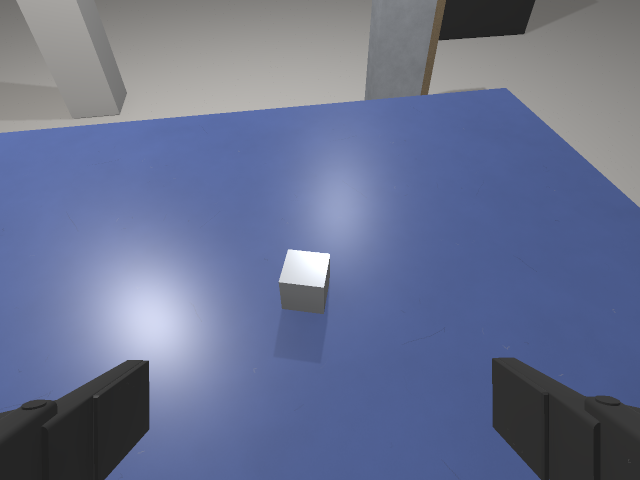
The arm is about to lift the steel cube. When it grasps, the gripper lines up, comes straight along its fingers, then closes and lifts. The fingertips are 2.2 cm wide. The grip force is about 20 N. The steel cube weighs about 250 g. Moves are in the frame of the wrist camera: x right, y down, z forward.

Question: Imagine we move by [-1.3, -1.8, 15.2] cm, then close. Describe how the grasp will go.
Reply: It slips out of the fingers as they lift.

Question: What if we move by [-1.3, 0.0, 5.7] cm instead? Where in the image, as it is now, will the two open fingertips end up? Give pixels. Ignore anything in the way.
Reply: [173, 347] and [410, 345]

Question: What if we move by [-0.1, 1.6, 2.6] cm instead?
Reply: [176, 410] and [461, 408]

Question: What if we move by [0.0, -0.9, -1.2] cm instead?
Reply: [132, 378] and [509, 375]

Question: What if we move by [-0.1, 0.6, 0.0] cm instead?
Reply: [146, 413] and [488, 411]

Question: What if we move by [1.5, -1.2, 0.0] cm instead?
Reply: [196, 355] and [538, 353]

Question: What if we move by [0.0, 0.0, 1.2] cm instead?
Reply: [164, 382] and [477, 380]

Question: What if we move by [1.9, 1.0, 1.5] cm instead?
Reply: [220, 405] and [526, 403]
